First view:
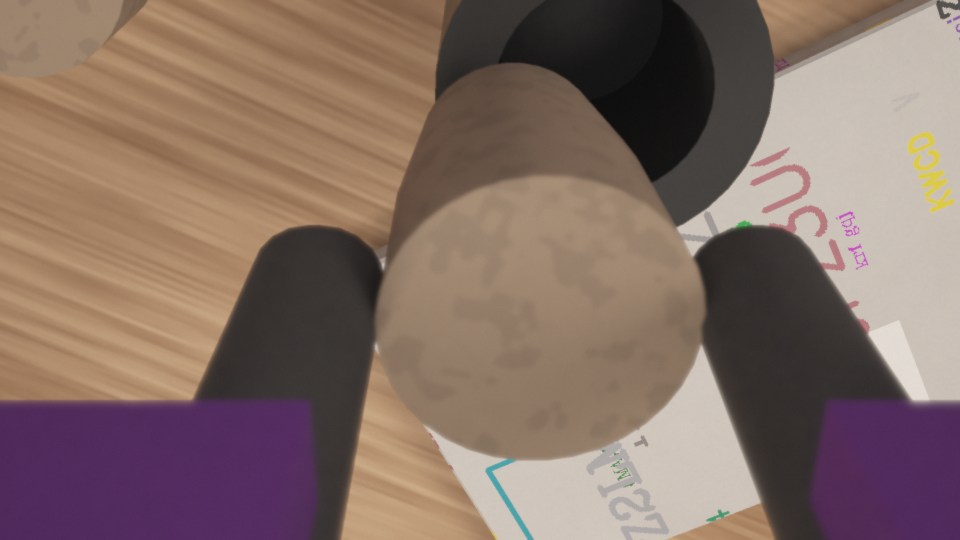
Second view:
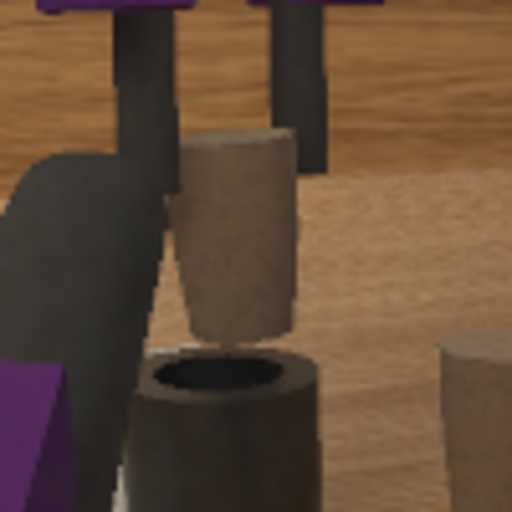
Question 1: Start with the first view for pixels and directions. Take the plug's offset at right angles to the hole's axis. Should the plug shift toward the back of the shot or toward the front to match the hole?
Toward the front
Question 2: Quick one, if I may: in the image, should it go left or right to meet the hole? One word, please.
right
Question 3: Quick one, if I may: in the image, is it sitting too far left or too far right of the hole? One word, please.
left
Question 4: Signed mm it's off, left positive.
11.9 mm
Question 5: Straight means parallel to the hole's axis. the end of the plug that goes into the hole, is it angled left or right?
left
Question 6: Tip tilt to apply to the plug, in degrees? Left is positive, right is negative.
-2°
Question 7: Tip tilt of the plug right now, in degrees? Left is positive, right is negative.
+2°
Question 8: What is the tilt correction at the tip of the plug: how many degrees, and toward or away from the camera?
2° away from the camera
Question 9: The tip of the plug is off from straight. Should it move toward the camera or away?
away
